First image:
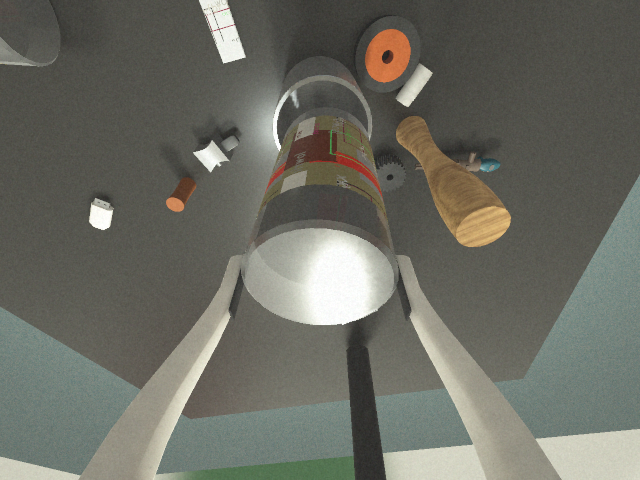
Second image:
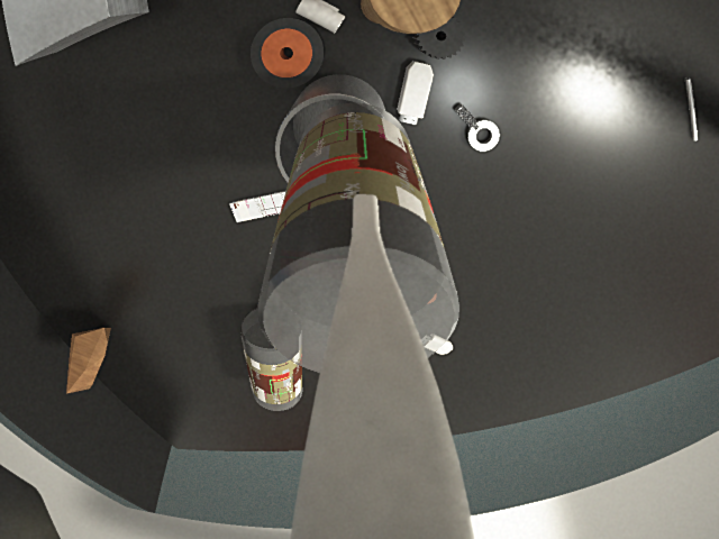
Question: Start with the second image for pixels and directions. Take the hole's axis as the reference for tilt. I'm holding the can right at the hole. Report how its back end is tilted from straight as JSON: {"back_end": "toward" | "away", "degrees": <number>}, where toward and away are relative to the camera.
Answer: {"back_end": "away", "degrees": 4}

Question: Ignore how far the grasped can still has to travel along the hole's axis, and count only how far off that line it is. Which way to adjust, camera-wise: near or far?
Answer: Far.

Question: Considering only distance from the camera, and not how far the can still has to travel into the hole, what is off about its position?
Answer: It is too close to the camera

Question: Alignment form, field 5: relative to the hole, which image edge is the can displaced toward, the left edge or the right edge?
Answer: Right edge

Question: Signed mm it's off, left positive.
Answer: -11.4 mm
